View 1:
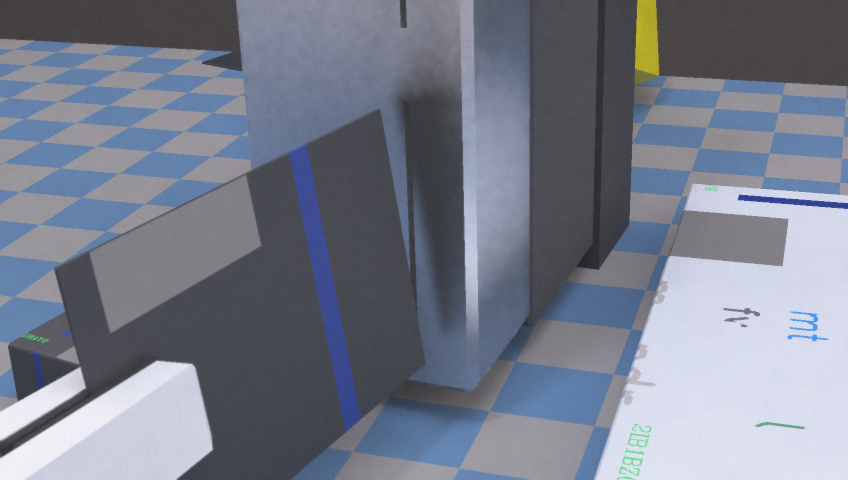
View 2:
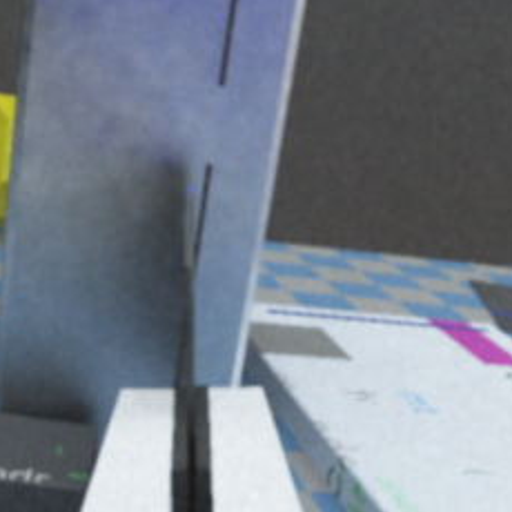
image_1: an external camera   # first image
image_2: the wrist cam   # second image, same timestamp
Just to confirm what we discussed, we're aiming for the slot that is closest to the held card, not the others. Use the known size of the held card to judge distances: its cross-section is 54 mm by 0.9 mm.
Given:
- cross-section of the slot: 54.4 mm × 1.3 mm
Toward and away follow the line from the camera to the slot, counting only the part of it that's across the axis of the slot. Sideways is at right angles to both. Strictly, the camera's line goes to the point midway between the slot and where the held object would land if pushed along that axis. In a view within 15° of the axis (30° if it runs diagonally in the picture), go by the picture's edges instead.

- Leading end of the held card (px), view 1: [402, 239]
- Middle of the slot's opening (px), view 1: [411, 230]
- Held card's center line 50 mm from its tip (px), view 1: [251, 341]
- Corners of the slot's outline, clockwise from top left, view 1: [403, 106], [409, 106], [418, 345], [413, 344]
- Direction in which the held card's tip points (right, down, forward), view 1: [0.49, -0.34, 0.80]
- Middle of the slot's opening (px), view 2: [189, 299]
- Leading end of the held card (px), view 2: [192, 306]
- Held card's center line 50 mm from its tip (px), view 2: [192, 386]
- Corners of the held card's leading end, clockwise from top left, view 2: [187, 175], [192, 174], [197, 428], [192, 428]
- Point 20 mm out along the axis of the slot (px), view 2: [201, 329]
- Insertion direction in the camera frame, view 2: [-0.12, -0.39, 0.91]
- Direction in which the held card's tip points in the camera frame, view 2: [-0.01, -0.36, 0.93]
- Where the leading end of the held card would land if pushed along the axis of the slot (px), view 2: [189, 300]
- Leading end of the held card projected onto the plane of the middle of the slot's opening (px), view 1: [412, 230]
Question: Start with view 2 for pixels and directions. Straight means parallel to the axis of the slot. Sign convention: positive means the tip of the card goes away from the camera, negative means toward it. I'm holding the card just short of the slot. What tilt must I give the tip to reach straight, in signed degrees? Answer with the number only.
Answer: -4
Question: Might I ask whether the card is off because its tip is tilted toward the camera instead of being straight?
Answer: No
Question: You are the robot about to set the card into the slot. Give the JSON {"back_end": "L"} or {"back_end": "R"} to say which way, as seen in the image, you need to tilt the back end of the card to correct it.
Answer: {"back_end": "R"}
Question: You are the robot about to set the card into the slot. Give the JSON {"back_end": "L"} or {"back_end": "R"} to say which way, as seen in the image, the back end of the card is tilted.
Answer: {"back_end": "L"}
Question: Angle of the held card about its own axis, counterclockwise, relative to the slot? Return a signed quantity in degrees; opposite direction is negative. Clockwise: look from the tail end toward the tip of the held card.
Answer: 9
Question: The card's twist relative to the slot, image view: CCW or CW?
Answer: CCW
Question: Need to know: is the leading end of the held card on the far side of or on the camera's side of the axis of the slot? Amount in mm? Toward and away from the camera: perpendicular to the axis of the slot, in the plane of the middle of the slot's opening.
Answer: Far side, 0.1 mm
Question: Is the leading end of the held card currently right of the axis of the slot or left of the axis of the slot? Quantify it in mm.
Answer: Right, 0.1 mm
